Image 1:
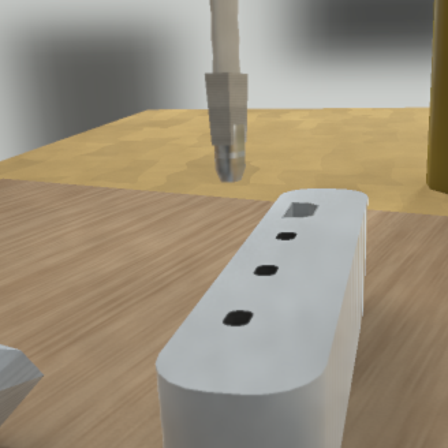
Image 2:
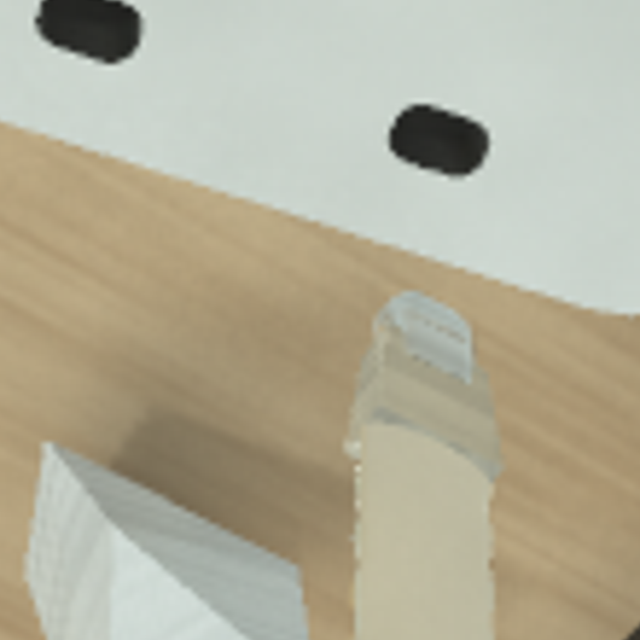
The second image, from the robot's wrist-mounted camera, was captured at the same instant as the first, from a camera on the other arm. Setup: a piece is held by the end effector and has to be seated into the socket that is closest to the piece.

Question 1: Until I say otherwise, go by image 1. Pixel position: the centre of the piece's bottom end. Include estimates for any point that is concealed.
(231, 180)
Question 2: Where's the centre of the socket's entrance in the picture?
(238, 318)
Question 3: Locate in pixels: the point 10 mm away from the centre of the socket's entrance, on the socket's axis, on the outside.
(235, 263)
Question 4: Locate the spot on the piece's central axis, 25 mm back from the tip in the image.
(224, 16)
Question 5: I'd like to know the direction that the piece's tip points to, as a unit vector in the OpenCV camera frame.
[0.03, 0.95, 0.32]
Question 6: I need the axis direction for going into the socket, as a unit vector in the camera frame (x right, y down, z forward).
[0.03, 0.92, 0.40]
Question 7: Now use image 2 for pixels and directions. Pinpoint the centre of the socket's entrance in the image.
(439, 141)
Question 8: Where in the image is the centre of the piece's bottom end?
(424, 315)
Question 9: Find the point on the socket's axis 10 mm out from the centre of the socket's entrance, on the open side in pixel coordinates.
(452, 211)
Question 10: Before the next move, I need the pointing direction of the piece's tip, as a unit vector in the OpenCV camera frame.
[0.00, -0.56, 0.83]
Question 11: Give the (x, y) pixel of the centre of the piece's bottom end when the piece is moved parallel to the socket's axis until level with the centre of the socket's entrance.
(395, 140)
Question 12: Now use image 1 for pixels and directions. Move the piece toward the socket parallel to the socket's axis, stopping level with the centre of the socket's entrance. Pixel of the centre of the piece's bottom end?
(236, 311)
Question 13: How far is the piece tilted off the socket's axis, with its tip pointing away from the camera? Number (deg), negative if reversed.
-5
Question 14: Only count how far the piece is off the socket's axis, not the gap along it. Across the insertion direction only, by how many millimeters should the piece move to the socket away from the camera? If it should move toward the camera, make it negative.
-3.1 mm
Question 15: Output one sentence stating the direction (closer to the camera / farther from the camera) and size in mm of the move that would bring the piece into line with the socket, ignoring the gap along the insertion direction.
Move it 3.1 mm closer to the camera.
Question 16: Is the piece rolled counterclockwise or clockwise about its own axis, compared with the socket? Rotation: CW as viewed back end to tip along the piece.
clockwise
